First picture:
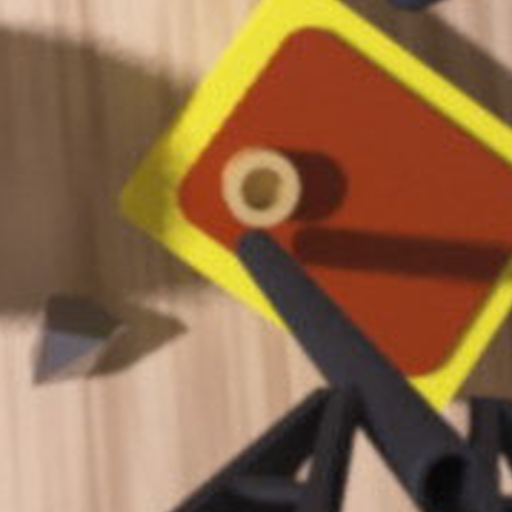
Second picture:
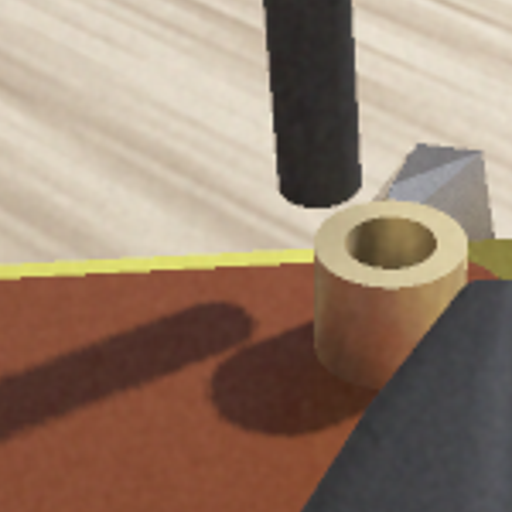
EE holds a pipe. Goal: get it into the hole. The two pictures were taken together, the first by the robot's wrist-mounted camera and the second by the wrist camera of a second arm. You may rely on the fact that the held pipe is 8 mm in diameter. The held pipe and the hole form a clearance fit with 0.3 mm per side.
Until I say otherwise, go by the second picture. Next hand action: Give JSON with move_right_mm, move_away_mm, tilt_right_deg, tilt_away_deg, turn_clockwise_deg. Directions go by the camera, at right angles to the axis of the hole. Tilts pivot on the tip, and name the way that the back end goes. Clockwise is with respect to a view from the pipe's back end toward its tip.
{"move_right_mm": 6.6, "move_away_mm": -9.2, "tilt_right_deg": 3, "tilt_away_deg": 2, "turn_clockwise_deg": 0}
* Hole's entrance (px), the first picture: (262, 189)
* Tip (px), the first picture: (255, 249)
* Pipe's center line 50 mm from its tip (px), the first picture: (303, 307)
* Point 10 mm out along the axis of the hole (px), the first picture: (267, 196)
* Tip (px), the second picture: (320, 184)
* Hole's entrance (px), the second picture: (390, 242)
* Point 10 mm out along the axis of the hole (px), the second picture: (392, 149)
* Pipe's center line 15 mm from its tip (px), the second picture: (311, 49)
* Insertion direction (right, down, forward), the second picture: [-0.03, 0.87, 0.49]
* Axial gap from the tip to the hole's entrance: 0 mm
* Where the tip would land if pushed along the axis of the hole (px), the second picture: (320, 187)
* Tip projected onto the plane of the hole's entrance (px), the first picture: (255, 249)
